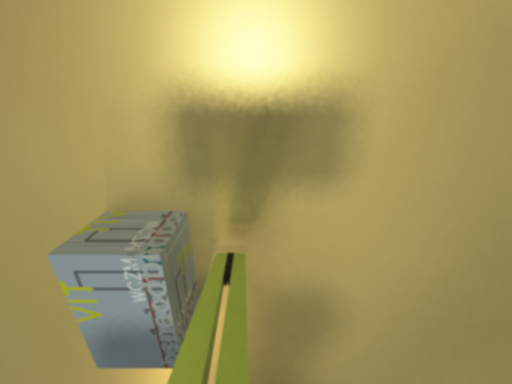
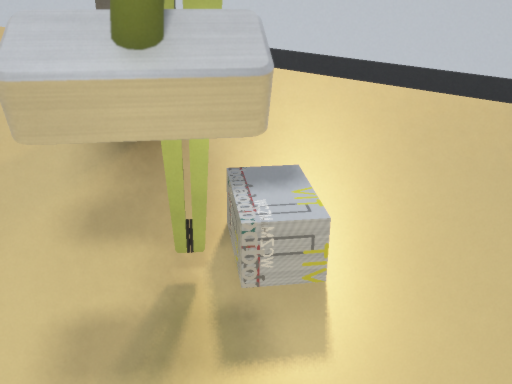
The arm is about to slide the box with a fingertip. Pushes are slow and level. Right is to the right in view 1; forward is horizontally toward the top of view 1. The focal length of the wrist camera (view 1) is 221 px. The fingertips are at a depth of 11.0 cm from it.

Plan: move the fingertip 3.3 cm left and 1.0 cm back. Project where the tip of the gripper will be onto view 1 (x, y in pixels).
(168, 273)

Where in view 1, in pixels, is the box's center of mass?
(143, 287)

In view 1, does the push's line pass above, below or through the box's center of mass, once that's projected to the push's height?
Through it

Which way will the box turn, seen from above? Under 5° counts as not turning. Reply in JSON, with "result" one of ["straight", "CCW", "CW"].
{"result": "straight"}
